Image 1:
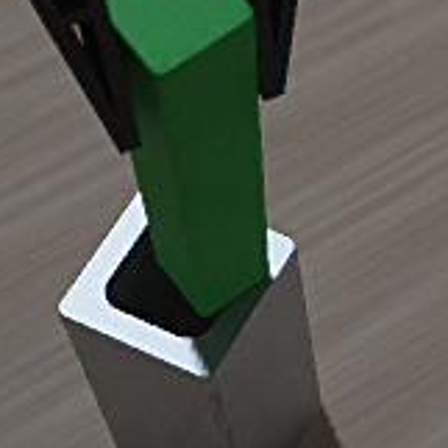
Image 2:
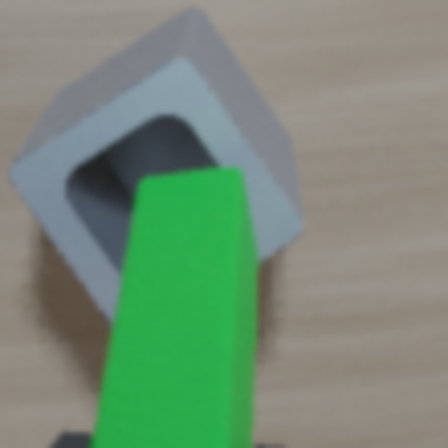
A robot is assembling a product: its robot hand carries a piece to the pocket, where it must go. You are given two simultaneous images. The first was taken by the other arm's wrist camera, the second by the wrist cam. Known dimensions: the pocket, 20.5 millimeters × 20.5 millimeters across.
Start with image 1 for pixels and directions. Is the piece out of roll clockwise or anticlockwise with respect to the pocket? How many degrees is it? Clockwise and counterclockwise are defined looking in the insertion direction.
24.4° clockwise
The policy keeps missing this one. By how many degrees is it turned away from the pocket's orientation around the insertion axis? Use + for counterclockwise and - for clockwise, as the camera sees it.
-24.4°
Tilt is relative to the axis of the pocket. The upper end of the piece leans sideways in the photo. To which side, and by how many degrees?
Right, 1.6°
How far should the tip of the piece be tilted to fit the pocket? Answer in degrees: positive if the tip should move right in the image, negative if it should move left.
+1.6°
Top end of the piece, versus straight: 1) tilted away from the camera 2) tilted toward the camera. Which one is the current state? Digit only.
2
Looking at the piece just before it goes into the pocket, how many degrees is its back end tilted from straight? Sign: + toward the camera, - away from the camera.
+11.9°
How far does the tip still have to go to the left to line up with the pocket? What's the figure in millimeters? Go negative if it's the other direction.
6.2
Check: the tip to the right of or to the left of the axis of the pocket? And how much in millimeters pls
6.2 mm right
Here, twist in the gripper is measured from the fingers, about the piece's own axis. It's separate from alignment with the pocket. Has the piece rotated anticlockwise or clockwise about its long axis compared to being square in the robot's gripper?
Anticlockwise
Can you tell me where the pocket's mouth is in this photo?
[177, 275]
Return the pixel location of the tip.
[213, 263]
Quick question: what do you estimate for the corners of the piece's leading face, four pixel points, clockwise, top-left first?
[152, 255], [221, 208], [273, 271], [203, 320]
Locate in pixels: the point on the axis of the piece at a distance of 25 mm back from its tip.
[203, 205]
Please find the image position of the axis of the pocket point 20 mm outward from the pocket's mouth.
[158, 210]
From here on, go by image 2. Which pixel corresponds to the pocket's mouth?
[155, 201]
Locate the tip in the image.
[198, 218]
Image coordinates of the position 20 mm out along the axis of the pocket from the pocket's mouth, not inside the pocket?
[147, 236]
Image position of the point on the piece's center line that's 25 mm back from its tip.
[189, 304]
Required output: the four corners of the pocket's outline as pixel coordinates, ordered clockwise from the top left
[52, 180], [175, 101], [259, 221], [136, 299]
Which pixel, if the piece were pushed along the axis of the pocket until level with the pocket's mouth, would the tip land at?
[198, 215]
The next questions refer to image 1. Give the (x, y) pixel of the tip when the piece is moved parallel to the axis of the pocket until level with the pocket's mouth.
[214, 269]
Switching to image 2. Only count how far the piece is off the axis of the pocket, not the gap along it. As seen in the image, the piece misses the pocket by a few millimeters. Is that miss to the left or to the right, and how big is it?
To the right, 5.9 mm
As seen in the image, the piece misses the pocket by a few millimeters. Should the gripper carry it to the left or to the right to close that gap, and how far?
To the left, 5.9 mm
